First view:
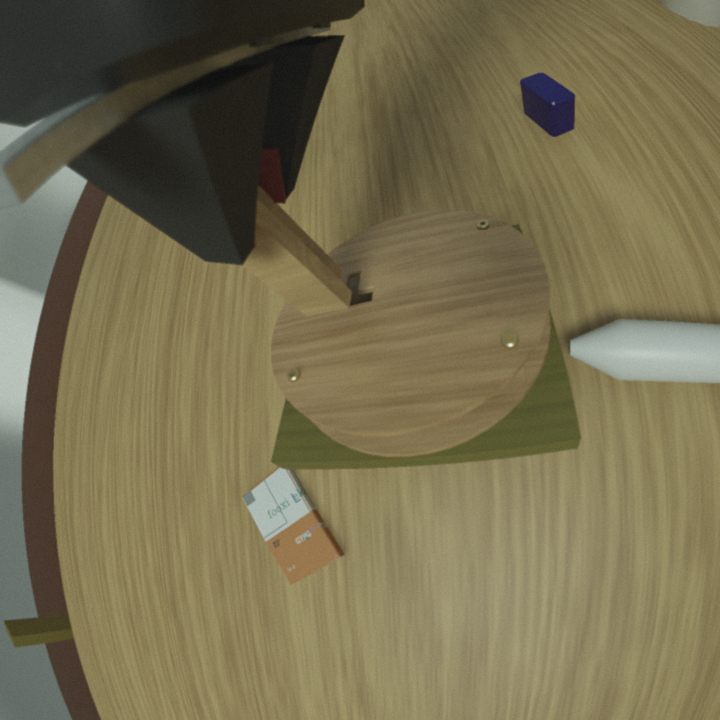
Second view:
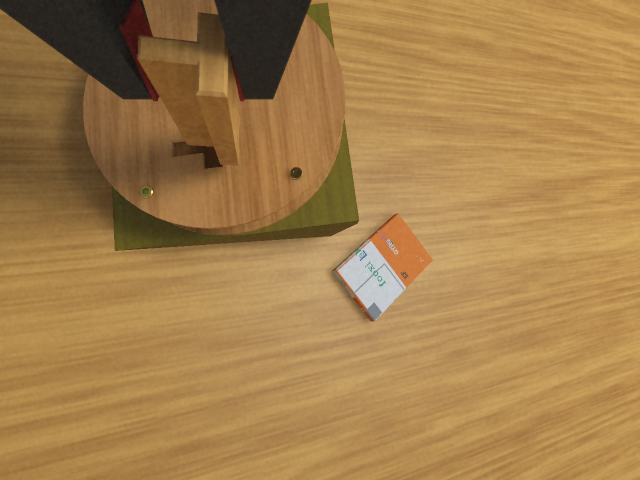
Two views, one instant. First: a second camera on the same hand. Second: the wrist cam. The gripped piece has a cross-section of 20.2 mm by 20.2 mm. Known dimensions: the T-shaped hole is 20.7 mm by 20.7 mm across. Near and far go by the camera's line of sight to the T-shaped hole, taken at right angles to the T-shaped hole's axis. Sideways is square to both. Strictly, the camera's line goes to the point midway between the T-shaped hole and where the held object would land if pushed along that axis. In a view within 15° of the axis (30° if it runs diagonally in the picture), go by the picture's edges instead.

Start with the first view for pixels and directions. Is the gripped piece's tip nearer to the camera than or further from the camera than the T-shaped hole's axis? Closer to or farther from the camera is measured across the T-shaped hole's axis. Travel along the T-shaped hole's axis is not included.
nearer

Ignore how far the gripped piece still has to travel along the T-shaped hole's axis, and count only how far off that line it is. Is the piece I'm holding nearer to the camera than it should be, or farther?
It's nearer than it should be.

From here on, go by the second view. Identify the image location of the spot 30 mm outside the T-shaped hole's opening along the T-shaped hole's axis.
(166, 112)

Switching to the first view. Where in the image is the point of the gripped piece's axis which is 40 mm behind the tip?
(265, 229)

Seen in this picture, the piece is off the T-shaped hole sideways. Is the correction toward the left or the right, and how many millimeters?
Toward the right, 7.2 mm

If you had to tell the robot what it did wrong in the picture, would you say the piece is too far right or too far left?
I'd say it's too far left.

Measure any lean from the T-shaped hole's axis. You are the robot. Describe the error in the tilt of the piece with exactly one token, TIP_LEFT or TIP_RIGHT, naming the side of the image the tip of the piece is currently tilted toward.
TIP_RIGHT

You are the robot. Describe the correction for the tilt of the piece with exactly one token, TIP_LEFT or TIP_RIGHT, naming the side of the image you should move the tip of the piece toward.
TIP_LEFT

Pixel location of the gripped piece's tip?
(332, 292)

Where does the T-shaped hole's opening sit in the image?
(351, 288)

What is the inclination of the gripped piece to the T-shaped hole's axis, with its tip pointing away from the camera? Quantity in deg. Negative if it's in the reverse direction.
6

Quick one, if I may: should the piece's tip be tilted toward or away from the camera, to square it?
Toward

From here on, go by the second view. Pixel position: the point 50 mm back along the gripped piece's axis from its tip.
(194, 82)

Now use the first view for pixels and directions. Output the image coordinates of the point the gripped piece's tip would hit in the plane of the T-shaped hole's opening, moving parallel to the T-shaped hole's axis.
(342, 306)

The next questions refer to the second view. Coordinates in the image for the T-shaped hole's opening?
(195, 146)

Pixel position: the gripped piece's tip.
(214, 140)

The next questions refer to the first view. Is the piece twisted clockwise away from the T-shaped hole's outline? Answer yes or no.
Yes

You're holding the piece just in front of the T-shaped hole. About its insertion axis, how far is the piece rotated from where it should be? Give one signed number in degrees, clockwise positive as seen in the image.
+7°

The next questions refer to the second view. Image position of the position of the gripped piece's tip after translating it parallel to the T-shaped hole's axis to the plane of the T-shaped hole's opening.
(219, 148)

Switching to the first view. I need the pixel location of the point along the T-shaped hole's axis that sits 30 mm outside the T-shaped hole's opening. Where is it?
(318, 235)

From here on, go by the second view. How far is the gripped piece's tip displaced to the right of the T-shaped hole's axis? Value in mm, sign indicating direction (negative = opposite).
10.6

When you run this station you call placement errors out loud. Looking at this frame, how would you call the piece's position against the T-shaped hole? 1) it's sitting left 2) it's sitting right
2

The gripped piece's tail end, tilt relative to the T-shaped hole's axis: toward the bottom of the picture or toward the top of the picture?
down

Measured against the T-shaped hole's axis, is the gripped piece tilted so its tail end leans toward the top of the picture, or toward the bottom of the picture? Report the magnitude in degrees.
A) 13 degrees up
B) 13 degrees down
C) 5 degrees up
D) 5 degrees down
D
